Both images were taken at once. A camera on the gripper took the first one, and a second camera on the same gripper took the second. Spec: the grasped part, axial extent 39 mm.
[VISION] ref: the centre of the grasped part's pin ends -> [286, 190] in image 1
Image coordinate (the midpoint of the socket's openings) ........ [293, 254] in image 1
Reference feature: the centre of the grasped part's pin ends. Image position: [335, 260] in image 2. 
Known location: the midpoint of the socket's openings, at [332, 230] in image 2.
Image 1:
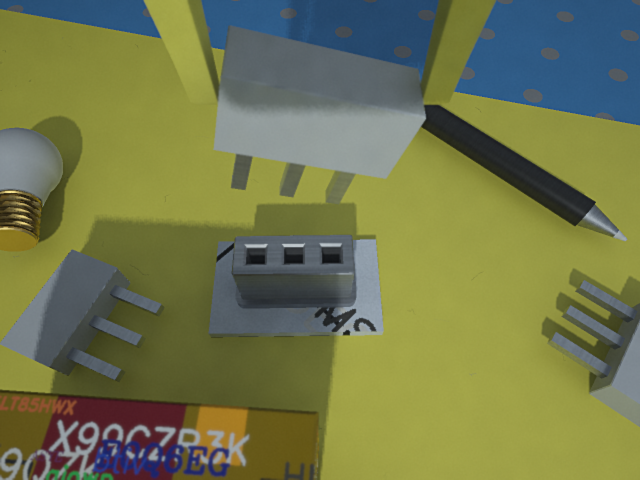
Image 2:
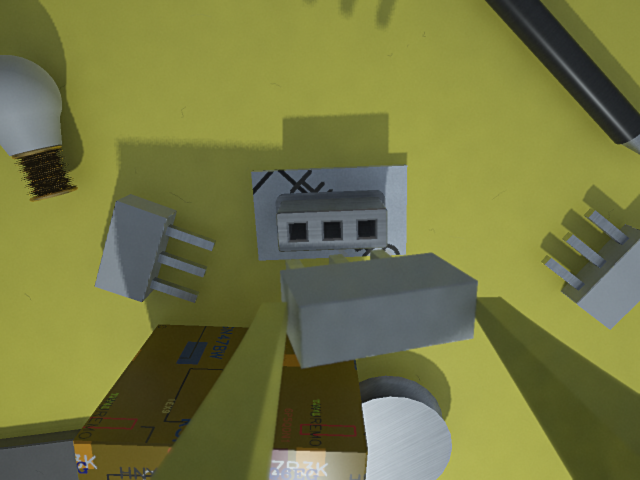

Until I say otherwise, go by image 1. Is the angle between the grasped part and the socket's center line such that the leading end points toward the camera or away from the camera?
away
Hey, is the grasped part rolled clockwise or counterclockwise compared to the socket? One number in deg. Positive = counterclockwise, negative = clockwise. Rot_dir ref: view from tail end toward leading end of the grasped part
-1
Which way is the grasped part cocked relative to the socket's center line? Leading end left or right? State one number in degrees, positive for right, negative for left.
-15
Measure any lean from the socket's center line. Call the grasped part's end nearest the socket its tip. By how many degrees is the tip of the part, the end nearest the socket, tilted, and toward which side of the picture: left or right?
15° to the left
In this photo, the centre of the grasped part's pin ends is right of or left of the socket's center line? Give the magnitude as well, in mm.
0 mm
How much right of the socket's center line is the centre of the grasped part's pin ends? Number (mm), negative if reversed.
0
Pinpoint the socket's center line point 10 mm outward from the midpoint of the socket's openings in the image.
[291, 238]
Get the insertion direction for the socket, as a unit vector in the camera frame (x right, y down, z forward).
[0.00, 0.49, 0.87]
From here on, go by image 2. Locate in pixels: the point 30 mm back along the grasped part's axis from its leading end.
[376, 305]
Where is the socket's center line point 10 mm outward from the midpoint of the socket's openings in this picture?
[333, 238]
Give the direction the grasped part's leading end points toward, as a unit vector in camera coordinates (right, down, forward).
[-0.26, -0.28, 0.92]
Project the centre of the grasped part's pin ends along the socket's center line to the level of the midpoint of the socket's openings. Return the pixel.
[332, 228]
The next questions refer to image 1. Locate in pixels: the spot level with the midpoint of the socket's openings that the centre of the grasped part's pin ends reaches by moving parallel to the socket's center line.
[293, 252]
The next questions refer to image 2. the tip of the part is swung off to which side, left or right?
left
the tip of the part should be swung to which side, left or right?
right
